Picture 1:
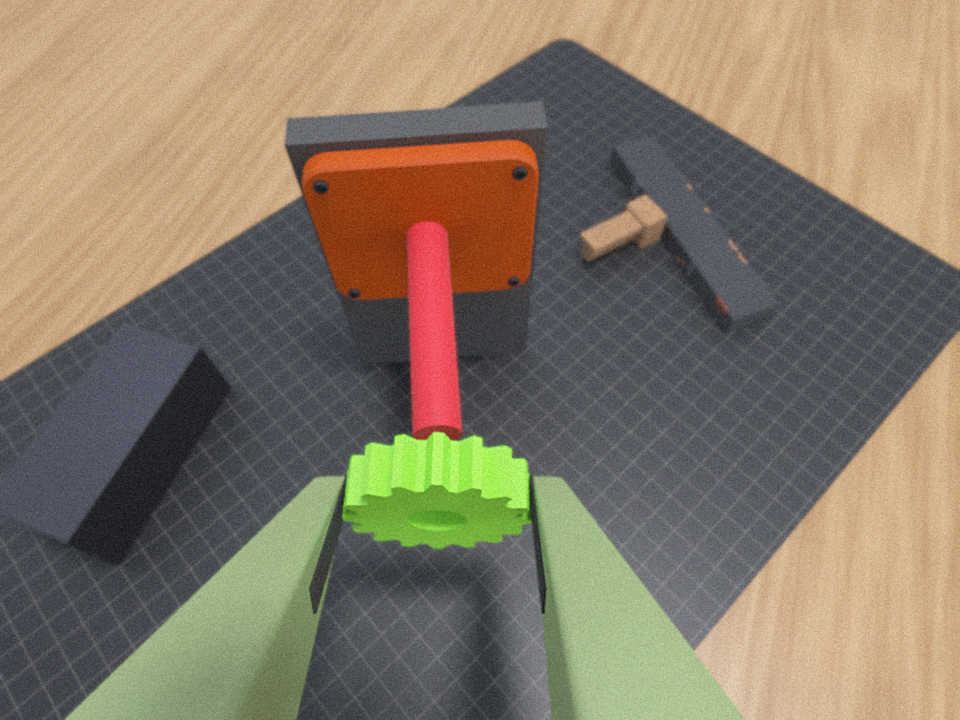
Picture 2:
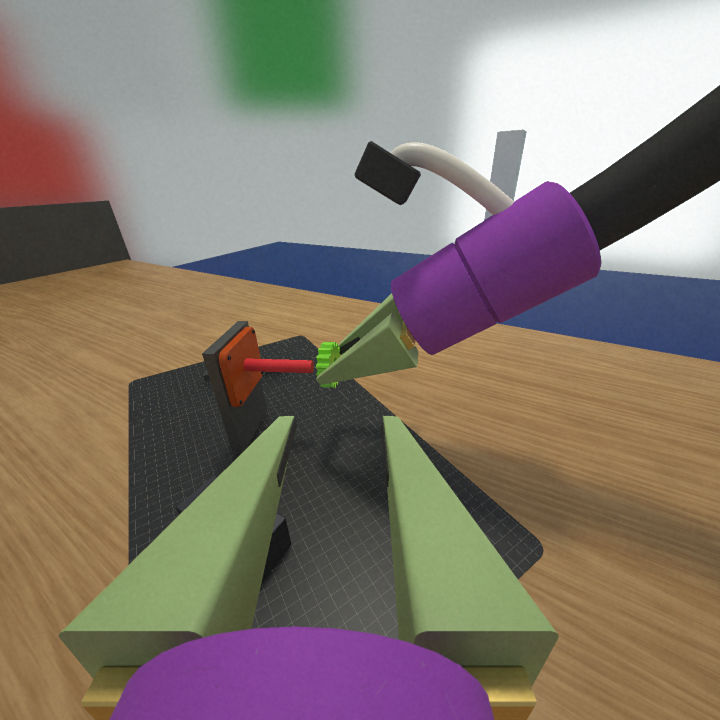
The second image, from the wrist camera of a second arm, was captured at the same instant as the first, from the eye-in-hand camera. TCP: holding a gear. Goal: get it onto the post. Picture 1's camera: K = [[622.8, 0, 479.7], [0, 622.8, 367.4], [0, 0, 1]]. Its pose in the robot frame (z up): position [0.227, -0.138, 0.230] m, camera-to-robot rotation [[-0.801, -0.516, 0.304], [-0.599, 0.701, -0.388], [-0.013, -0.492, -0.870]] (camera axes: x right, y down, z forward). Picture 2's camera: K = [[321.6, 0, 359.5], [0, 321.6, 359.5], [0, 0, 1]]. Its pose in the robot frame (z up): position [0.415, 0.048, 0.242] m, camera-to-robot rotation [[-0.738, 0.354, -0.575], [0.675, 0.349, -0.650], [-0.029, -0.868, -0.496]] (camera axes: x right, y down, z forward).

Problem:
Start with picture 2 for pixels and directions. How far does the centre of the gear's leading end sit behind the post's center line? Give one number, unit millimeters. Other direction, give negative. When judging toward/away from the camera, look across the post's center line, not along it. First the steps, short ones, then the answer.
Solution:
Picture 2: leading end at (323, 364), post at (312, 366)
Picture 1: leading end at (439, 473), post at (437, 435)
Let g be the gap along the axis, d the offset away from picture 2's camera, and s the offset downward in picture 2
s ≈ -2.4 mm
In picture 2 it looks 10.4 mm out along the axis: 0.97 g + 0.25 d = 10.4
In picture 1 it looks -0.1 mm across the axis (right is positive): 0.88 d - 0.47 s = -0.1
Solving: g = 11.1 mm, d = -1.4 mm
=> -1.4
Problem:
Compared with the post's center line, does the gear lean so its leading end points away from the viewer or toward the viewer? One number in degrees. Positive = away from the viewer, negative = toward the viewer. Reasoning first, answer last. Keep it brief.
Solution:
If it were straight, the gear would be seen about 77° from end-on
It's seen about 72° from end-on
Its tail end leans 77 - 72 = 5° toward the viewer, so its leading end points away from the viewer
=> 5
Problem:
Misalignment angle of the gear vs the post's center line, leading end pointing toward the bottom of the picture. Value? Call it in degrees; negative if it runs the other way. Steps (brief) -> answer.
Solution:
Leading end at (323, 364)
10 mm back along its center line: (333, 364)
If it were straight, that would be at (334, 364)
The difference has a component of 0.1 px toward the top of the picture
At about 1.06 px/mm, that's 0.1 / 1.06 = 0.1 mm
Its tail end leans asin(0.1 / 10) = 1° that way, so its leading end points toward the bottom of the picture
=> 1
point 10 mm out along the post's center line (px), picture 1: (439, 473)
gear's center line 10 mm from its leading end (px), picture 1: (437, 513)
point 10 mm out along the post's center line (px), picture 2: (322, 367)
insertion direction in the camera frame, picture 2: [-0.99, -0.03, 0.11]
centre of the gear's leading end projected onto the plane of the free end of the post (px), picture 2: (312, 364)
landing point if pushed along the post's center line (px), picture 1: (437, 430)
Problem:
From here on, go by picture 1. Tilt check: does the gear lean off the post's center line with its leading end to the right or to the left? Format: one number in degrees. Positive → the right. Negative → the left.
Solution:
5
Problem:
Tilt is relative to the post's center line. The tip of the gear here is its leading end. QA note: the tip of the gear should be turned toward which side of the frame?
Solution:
Left
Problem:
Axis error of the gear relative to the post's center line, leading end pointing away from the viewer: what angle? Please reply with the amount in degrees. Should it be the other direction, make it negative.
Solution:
3
